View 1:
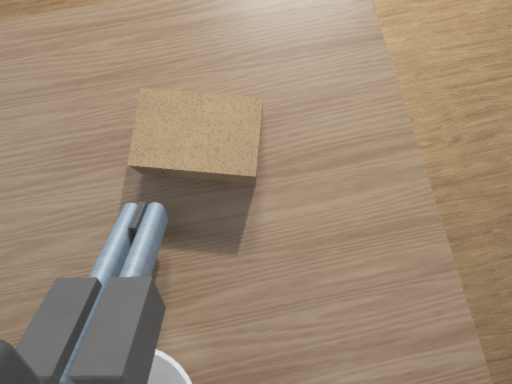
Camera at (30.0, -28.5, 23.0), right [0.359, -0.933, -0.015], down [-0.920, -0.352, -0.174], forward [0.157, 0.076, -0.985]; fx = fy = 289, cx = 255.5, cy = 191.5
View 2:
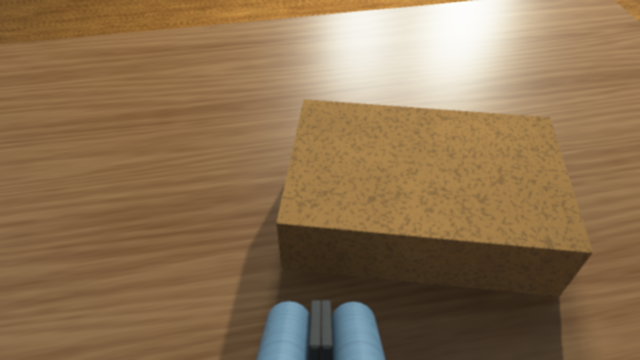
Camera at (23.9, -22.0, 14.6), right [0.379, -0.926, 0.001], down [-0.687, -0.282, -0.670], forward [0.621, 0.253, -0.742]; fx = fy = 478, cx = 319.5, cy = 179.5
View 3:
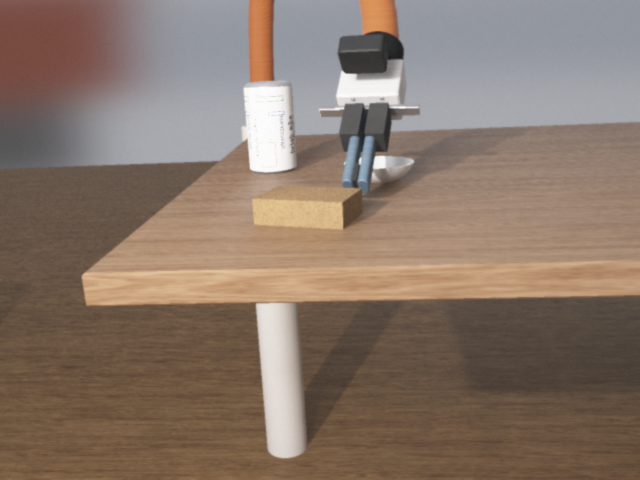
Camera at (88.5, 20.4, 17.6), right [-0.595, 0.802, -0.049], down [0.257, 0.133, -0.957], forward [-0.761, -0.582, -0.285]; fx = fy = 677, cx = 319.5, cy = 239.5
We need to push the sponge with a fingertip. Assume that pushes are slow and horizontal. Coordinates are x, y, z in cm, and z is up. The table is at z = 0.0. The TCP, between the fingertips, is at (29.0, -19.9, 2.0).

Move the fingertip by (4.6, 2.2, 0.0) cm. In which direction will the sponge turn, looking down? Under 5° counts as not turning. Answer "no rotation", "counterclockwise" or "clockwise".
clockwise

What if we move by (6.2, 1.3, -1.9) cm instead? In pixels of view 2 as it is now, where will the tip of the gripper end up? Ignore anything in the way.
(350, 204)

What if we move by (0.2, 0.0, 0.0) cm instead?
(323, 335)

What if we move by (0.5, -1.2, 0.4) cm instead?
(369, 334)
